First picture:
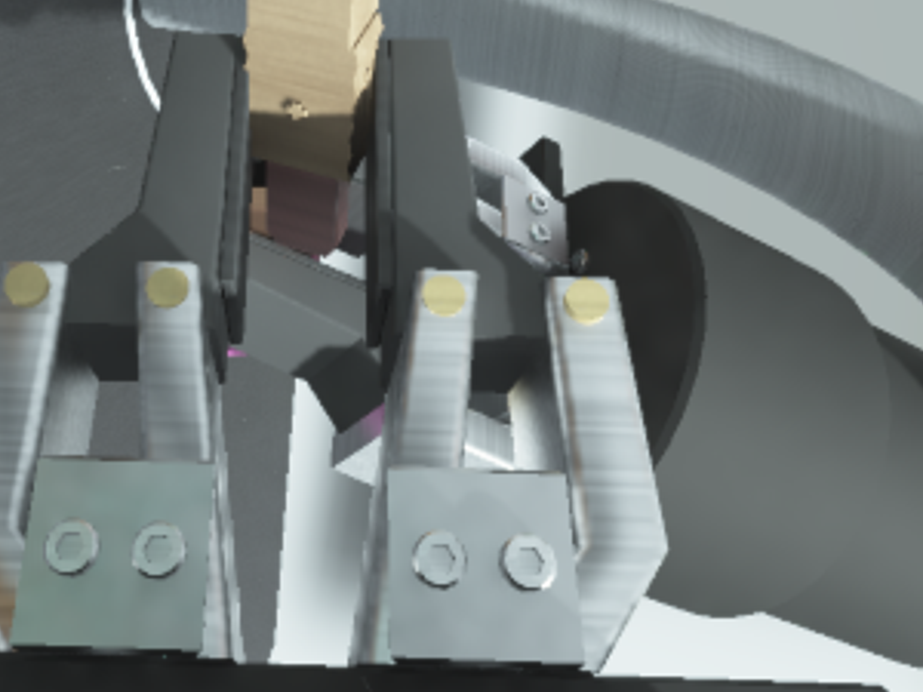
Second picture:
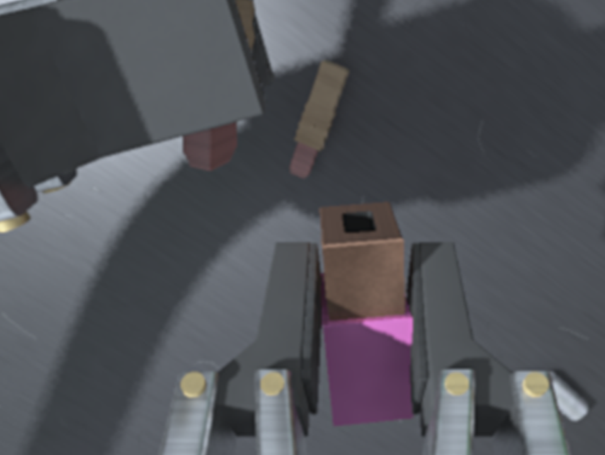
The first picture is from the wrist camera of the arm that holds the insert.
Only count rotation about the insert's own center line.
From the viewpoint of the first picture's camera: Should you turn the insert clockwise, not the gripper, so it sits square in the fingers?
No
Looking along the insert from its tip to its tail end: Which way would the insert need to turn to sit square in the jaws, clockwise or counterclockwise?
Clockwise
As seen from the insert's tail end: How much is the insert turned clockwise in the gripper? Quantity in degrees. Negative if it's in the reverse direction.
20
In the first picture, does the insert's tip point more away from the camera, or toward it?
Away
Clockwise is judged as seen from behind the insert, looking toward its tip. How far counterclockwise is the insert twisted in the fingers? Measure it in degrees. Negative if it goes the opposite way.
-20
